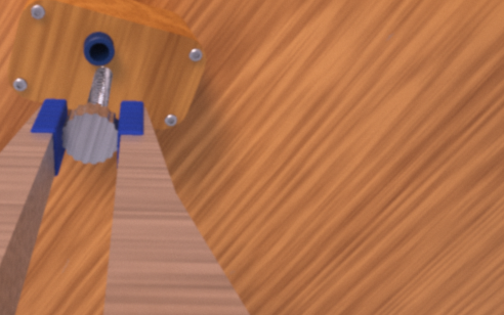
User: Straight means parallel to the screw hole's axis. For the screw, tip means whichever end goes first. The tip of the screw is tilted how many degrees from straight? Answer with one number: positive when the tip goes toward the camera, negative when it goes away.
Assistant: -2°

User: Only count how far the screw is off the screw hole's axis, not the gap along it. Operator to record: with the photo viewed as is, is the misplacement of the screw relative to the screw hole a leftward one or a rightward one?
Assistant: Rightward

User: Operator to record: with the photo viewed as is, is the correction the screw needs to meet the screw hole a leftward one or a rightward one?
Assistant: Leftward

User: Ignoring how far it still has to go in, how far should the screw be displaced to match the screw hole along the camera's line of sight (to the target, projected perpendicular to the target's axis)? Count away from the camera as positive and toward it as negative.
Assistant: -4.0 mm

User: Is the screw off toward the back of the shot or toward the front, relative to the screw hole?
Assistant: Toward the back

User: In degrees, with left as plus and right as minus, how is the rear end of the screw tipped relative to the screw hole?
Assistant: +7°
